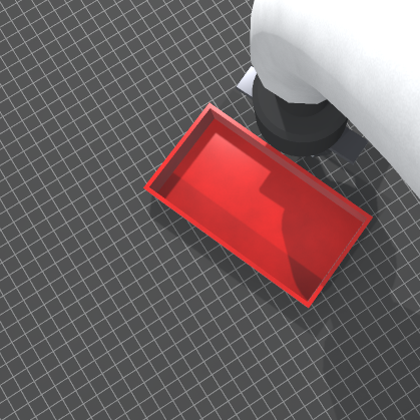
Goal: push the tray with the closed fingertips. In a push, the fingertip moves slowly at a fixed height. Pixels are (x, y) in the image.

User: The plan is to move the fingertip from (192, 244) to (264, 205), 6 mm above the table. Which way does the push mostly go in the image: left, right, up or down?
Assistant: right

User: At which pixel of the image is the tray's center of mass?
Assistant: (259, 206)

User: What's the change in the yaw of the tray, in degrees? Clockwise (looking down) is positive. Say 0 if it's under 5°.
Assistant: 0
